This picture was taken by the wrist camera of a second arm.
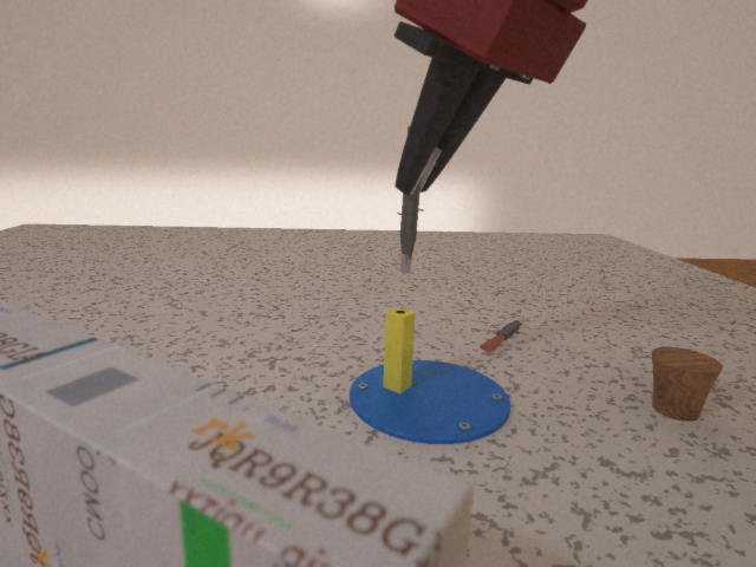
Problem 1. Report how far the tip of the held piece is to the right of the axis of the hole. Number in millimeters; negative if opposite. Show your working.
Leading end at (405, 272), hole at (400, 312)
Gap along the axis ≈ 26.5 mm
Pushed straight in, it lands at (403, 318)
Its miss has a component of 2.8 px right
Scale that way ≈ 1.77 px/mm
Offset = 2.8 / 1.77 = 1.6 mm
Answer: 1.6
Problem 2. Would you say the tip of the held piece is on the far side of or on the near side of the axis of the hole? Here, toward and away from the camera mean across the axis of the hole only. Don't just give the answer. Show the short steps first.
Leading end at (405, 272), hole at (400, 312)
Gap along the axis ≈ 26.5 mm
Pushed straight in, it lands at (403, 318)
Its miss has a component of 5.9 px to the near side
Scale that way ≈ 0.59 px/mm
Offset = 5.9 / 0.59 = 10.0 mm
Answer: Near side
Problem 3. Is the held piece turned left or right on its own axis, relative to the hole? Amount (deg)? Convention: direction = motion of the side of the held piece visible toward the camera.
Unclear from this view: somewhere between 32° left and 17° right. I'd look again from closer, or from another side.
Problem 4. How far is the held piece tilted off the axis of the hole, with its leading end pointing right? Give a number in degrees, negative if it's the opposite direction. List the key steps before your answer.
Leading end at (405, 272)
30 mm back along its center line: (409, 216)
If it were straight, that would be at (407, 216)
The difference has a component of 1.7 px right
At about 1.91 px/mm, that's 1.7 / 1.91 = 0.9 mm
Its top leans asin(0.9 / 30) = 2° that way, so its leading end points left
Answer: -2
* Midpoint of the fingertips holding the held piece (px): (410, 190)
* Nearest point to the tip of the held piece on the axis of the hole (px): (402, 267)
